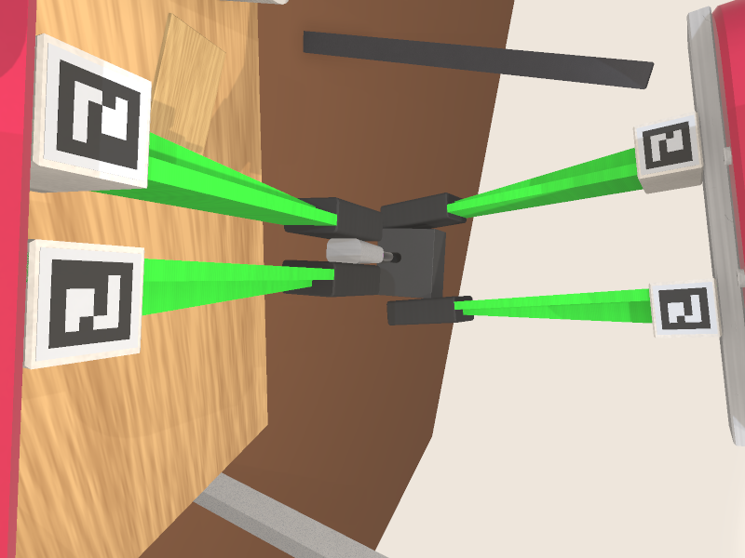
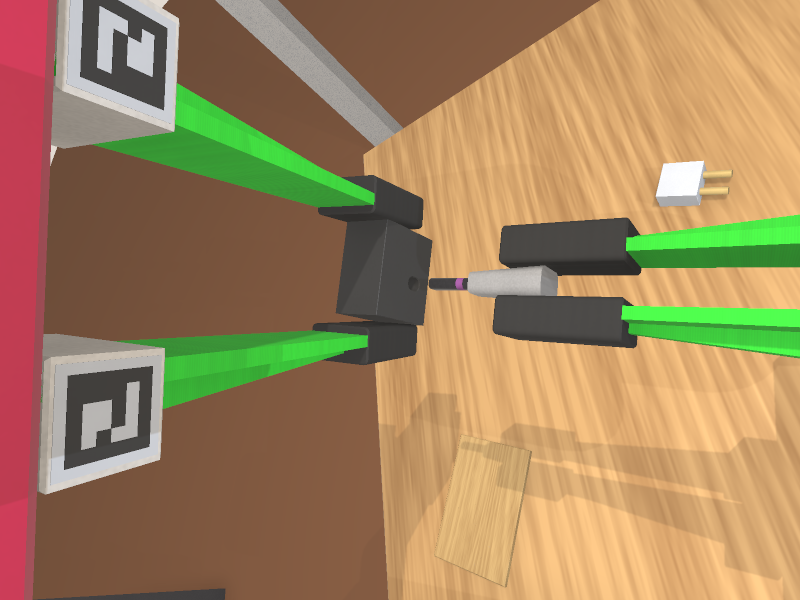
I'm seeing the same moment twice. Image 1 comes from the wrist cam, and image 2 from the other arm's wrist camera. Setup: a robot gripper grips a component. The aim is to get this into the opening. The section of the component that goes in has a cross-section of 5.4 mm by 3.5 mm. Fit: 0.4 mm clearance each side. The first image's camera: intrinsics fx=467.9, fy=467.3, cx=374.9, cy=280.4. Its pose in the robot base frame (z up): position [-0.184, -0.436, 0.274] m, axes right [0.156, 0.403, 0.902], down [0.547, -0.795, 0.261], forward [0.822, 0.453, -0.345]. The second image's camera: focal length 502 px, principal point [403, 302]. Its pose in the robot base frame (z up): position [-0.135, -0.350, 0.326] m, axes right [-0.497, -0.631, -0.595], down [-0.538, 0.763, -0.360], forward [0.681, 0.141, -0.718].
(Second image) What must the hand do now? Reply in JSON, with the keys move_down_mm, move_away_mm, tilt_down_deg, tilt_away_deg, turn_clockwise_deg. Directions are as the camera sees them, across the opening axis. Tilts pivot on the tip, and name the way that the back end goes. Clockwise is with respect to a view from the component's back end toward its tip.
{"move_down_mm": 0.0, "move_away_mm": 0.0, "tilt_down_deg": 0, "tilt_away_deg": 0, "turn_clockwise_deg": 0}
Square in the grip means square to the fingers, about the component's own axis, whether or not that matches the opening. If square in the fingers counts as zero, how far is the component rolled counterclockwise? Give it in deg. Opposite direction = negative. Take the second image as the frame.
0
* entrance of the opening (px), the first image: [394, 257]
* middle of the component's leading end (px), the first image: [387, 256]
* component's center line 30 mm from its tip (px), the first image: [353, 252]
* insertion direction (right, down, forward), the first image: [0.43, 0.01, 0.90]
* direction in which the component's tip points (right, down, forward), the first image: [0.43, 0.01, 0.90]
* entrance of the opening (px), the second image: [414, 284]
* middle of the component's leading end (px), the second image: [432, 284]
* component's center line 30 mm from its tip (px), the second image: [524, 284]
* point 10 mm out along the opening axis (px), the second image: [440, 284]
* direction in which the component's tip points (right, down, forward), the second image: [-0.82, -0.02, 0.58]
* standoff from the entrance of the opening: 7.1 mm
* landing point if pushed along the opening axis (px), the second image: [414, 284]
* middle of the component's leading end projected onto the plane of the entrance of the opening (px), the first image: [394, 257]
